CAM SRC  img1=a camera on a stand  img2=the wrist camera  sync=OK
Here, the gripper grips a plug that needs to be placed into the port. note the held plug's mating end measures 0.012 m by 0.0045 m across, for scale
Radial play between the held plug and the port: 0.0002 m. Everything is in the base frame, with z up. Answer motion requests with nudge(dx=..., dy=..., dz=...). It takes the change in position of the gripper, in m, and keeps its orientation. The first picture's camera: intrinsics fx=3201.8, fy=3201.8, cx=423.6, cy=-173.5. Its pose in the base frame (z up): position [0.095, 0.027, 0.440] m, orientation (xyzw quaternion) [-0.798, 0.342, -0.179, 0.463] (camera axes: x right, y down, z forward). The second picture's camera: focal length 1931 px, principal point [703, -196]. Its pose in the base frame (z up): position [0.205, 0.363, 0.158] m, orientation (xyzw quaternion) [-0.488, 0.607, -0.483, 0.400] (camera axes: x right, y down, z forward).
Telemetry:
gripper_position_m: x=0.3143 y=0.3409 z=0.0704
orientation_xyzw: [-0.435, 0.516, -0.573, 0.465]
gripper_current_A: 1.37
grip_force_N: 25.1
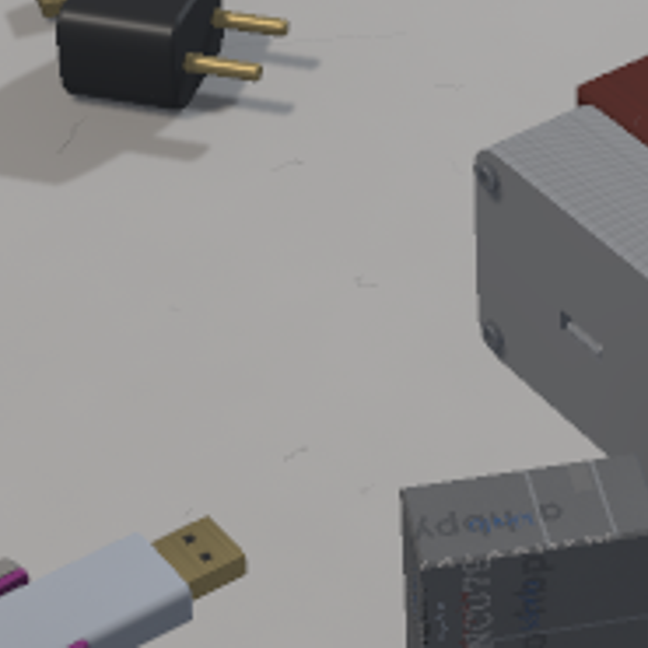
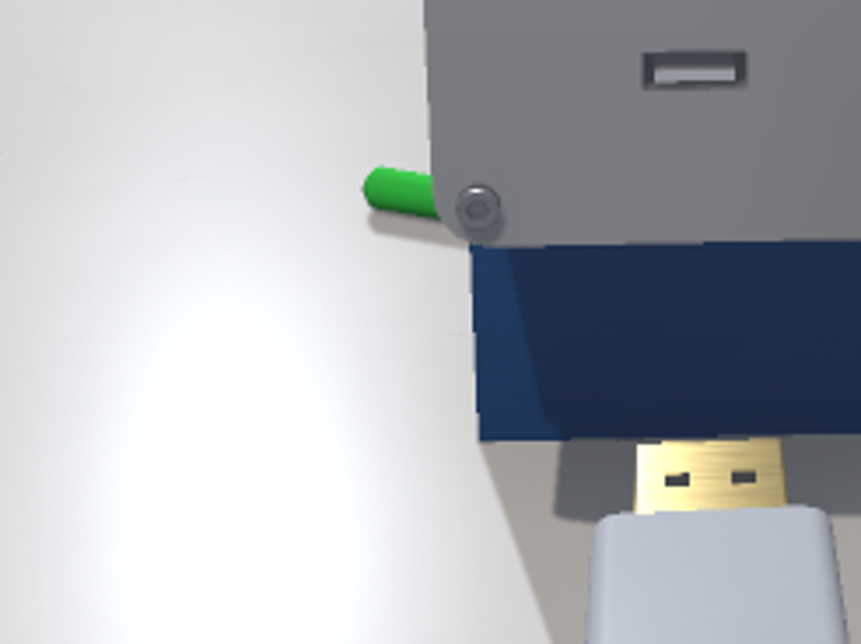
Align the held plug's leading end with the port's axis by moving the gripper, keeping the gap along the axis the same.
nudge(dx=0.0000, dy=0.0000, dz=0.0073)

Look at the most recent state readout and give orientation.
[-0.435, 0.516, -0.573, 0.465]
